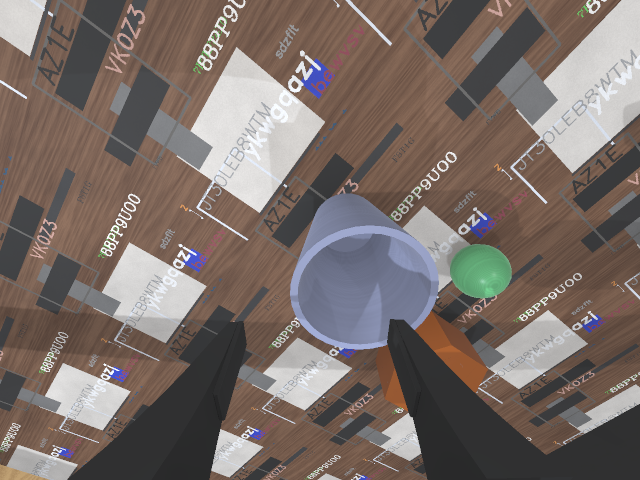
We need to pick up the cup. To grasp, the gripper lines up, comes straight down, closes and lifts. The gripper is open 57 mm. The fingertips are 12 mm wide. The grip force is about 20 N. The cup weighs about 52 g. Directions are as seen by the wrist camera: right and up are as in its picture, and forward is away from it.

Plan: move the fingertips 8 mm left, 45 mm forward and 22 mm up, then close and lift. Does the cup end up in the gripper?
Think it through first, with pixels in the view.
Open fingertips: (252, 267) and (354, 266)
Their height above the table: 55 mm
Way in: clear.
The fingers overlap it by 31 mm from their tips.
Width at the pads: 8 mm
Once gripped, the pads press on it about 10° from head-on.
Weight: about 52 g
Center of mass: (352, 250), 30 mm horizontally from the middle of where it's gripped
The pads can hold that.
Answer: Yes.
